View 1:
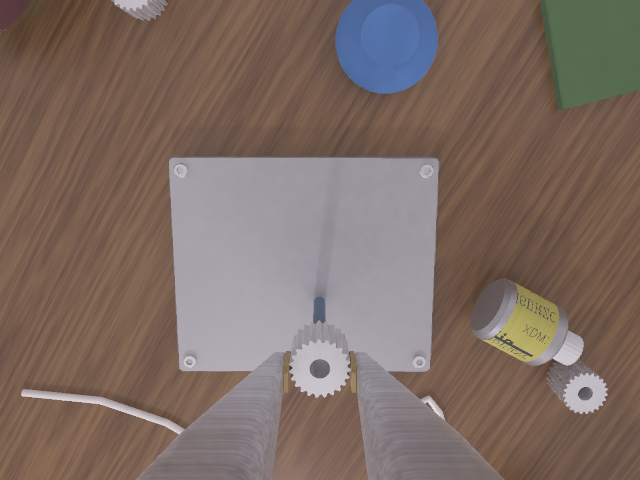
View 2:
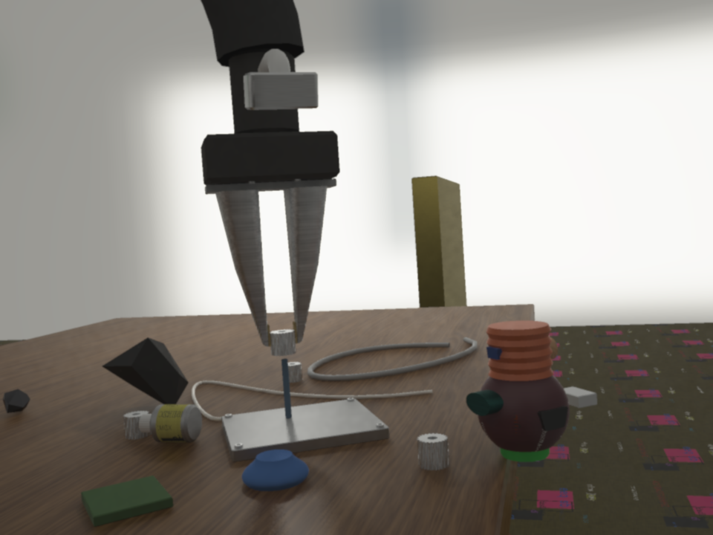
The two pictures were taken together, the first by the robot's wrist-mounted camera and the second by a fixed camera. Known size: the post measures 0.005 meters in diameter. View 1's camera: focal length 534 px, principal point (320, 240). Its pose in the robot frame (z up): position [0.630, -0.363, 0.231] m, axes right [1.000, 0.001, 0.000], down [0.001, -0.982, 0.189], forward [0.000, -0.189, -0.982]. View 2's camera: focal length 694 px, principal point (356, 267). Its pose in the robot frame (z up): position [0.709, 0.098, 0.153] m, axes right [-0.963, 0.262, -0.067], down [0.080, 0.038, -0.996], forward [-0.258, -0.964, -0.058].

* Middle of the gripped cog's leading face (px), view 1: (319, 347)
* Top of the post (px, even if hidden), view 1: (319, 342)
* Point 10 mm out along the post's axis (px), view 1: (319, 353)
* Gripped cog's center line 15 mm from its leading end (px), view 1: (319, 365)
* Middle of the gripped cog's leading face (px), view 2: (283, 353)
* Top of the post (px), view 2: (284, 359)
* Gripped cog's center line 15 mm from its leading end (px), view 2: (282, 334)
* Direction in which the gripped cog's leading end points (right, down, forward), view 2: [0.07, 1.00, 0.06]
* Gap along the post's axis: 4.2 mm
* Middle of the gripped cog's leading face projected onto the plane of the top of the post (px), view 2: (284, 359)
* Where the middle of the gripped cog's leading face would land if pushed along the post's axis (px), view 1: (319, 342)
